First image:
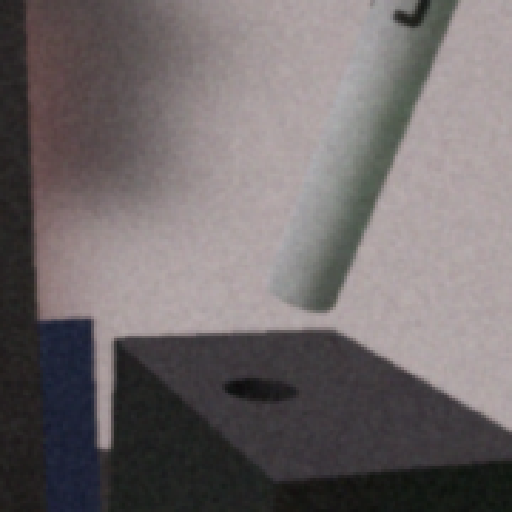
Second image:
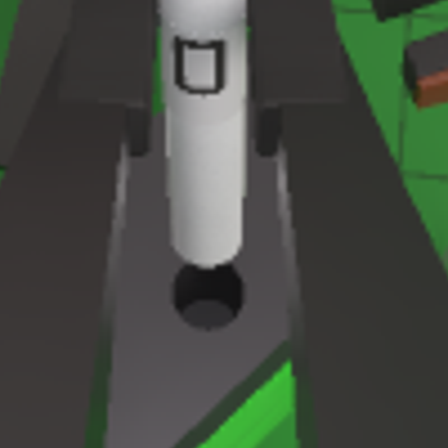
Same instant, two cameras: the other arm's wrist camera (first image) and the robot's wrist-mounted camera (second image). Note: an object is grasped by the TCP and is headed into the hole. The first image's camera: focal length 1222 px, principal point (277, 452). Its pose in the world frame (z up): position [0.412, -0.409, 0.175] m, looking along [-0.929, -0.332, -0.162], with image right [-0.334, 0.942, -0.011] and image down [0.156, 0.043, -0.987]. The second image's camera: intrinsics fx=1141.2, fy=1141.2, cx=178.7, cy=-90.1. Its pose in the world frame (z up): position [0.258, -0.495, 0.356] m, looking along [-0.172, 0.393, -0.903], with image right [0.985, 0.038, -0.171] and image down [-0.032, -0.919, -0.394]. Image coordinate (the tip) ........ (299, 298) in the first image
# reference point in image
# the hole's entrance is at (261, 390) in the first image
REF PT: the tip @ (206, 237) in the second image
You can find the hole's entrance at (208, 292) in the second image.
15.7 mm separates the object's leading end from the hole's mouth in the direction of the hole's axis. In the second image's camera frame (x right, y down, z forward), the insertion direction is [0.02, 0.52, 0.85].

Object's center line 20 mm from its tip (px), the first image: (345, 178)
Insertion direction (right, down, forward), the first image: [-0.07, 0.94, 0.34]
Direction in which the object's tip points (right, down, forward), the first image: [-0.35, 0.85, 0.39]
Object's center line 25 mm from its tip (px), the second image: (205, 144)
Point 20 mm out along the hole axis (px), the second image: (208, 262)
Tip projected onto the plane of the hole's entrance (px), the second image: (206, 262)
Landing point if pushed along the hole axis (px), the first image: (291, 394)
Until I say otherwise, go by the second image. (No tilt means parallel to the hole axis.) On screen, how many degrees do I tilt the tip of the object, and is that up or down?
16.6°, up
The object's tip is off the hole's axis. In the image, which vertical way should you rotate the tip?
Up
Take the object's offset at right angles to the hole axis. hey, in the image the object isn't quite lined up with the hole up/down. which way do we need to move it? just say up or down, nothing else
down
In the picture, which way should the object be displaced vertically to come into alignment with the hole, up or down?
Down
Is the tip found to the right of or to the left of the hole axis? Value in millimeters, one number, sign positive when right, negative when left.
-0.3
